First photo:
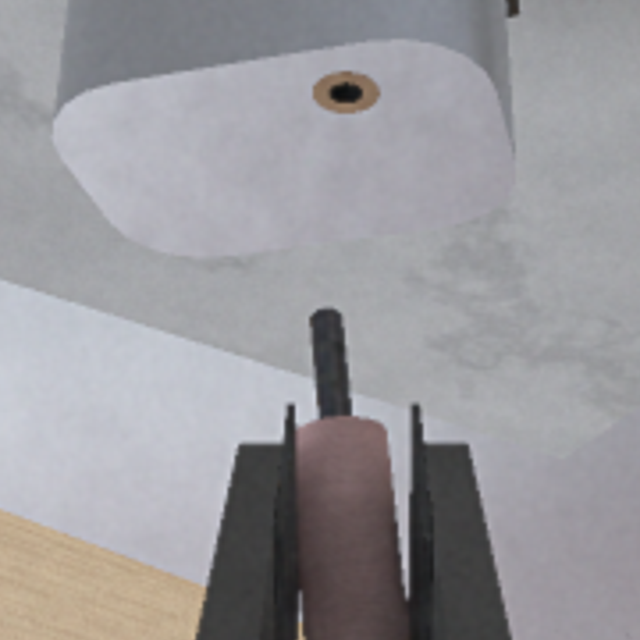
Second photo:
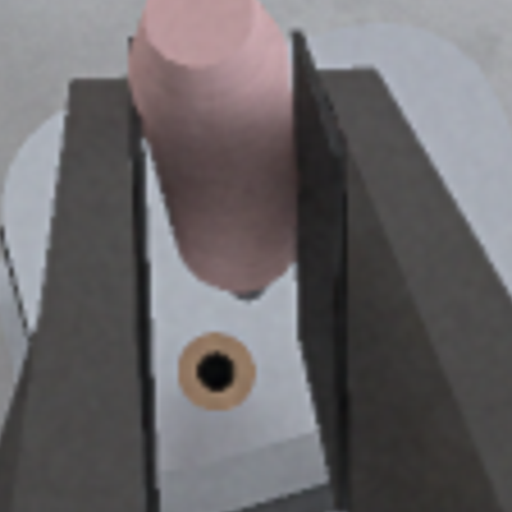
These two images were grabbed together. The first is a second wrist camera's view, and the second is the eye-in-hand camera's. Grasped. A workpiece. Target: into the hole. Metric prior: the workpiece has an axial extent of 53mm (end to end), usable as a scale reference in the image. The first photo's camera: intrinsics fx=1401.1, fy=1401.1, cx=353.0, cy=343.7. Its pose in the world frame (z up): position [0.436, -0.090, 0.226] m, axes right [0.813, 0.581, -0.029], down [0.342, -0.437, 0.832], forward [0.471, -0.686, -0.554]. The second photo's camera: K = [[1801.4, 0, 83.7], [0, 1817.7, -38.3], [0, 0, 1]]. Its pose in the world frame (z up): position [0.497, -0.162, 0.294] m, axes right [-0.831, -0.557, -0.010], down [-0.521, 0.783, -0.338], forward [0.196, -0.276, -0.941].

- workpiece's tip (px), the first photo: x=325, y=313
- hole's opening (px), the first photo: x=345, y=93
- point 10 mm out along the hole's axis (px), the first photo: x=345, y=166
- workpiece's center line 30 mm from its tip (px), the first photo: x=352, y=591
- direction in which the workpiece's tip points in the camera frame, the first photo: [-0.09, -0.89, 0.44]
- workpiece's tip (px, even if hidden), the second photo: x=248, y=282
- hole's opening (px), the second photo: x=216, y=371
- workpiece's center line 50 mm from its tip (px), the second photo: x=202, y=35
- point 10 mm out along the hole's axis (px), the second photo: x=218, y=345
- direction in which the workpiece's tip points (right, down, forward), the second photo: [0.13, 0.45, 0.88]
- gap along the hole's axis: 27.9 mm
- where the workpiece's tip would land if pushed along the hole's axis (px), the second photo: x=236, y=363
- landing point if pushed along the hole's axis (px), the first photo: x=327, y=96

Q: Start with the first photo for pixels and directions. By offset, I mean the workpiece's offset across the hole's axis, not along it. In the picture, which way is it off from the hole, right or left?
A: left

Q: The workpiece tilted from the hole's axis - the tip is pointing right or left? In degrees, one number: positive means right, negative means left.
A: -5.3

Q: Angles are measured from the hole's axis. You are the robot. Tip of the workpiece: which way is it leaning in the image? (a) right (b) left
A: b

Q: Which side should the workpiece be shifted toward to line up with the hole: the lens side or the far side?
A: the lens side

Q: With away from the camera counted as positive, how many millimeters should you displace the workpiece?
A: -0.7 mm

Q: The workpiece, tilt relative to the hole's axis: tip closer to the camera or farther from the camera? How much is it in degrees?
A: closer, 0.8 deg

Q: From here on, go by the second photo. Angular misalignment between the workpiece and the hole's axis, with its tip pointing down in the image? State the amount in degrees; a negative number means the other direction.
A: 0.7

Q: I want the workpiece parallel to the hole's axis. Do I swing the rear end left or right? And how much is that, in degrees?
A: right, 5.4 deg
